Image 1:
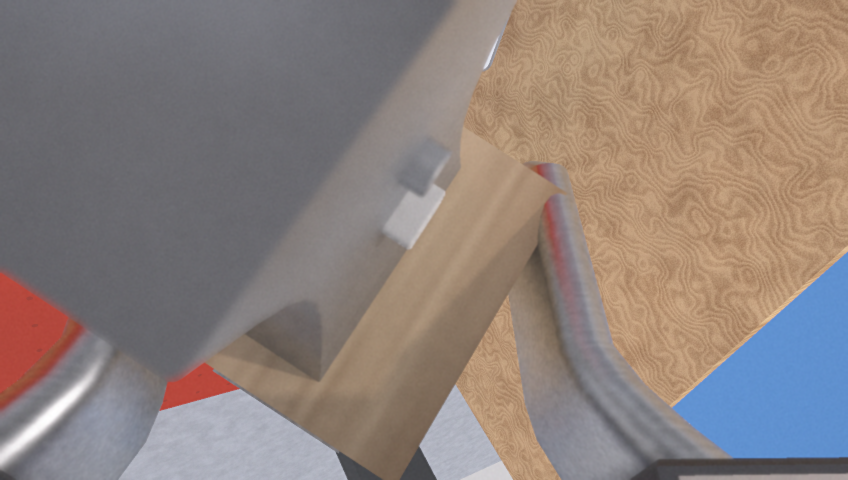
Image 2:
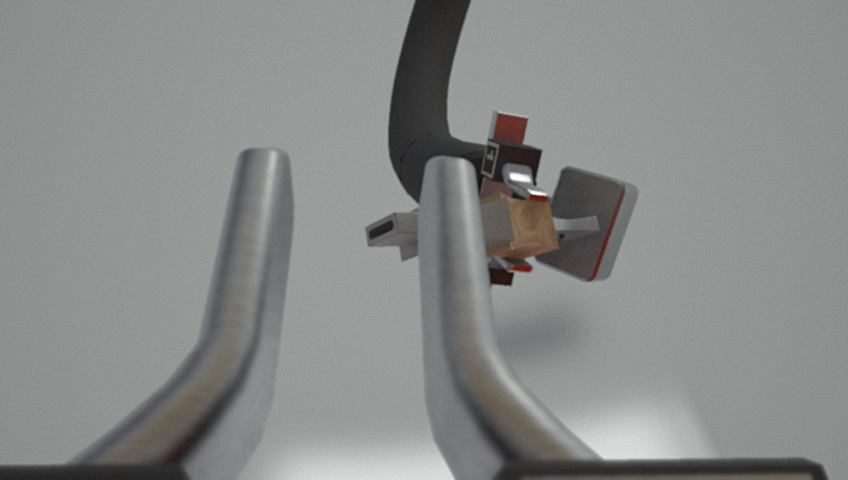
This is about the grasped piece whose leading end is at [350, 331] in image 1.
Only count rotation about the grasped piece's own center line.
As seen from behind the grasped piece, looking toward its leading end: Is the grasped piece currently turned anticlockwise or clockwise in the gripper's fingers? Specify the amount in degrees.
32 deg clockwise

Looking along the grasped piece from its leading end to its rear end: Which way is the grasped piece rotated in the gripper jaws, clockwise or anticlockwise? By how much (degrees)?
32 deg anticlockwise

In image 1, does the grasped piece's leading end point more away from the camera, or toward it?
away
